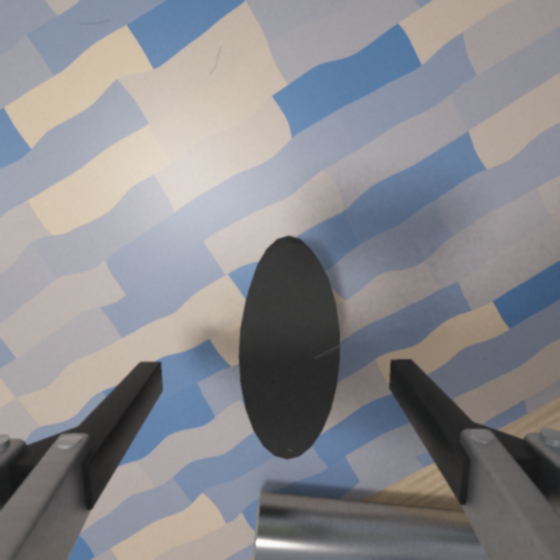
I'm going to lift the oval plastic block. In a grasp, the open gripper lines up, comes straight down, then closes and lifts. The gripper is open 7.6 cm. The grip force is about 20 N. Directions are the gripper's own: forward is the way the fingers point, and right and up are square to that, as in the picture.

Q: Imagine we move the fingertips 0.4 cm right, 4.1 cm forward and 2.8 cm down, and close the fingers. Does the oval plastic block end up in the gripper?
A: Yes.
